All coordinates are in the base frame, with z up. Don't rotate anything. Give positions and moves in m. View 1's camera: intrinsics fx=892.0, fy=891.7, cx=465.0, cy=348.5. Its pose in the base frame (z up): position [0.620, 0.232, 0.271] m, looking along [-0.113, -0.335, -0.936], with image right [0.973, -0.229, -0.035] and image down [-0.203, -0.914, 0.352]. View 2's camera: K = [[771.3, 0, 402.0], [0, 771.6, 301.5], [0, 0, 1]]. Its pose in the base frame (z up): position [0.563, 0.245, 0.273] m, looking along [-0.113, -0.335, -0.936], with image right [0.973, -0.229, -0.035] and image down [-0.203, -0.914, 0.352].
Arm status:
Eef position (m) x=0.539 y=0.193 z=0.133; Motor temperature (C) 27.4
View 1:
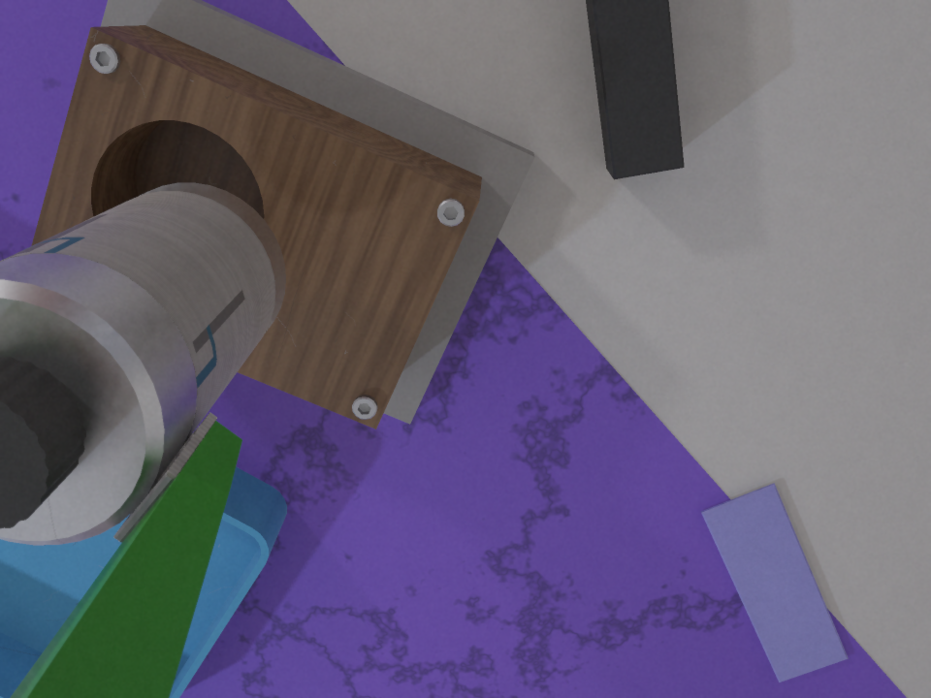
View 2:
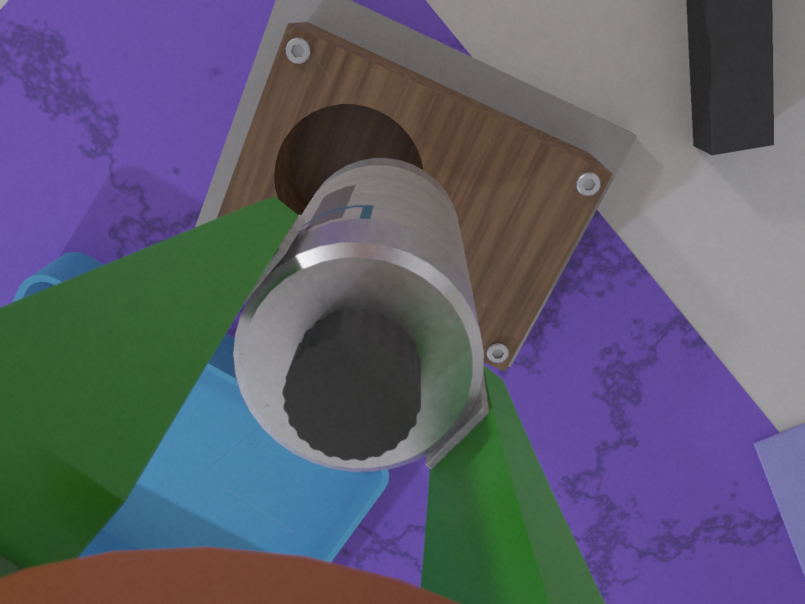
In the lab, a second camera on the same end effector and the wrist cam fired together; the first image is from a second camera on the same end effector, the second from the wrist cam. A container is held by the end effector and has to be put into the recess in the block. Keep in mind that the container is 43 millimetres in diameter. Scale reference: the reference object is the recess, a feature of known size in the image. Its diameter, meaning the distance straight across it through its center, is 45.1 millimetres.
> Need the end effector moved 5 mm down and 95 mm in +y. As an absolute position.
x=0.539 y=0.288 z=0.128
